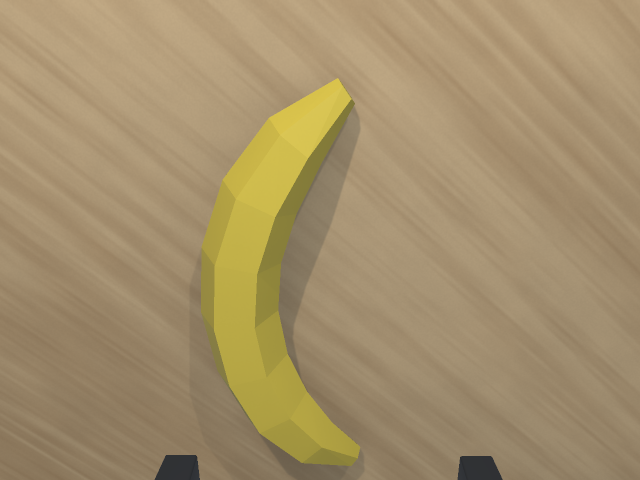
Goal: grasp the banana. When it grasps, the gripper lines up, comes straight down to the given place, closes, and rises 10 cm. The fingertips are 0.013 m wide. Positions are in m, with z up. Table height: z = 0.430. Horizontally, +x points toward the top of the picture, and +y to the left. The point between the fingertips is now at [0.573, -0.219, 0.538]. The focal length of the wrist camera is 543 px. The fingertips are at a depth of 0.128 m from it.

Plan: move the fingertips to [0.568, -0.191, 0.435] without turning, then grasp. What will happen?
It's held firmly, and lifts cleanly.

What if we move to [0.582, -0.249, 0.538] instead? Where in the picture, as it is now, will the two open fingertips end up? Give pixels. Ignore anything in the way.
[325, 446] and [592, 447]

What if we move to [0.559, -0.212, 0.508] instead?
[200, 434] and [406, 435]

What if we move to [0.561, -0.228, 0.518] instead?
[251, 453] and [471, 454]

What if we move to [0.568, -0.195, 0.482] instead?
[164, 358] and [345, 358]
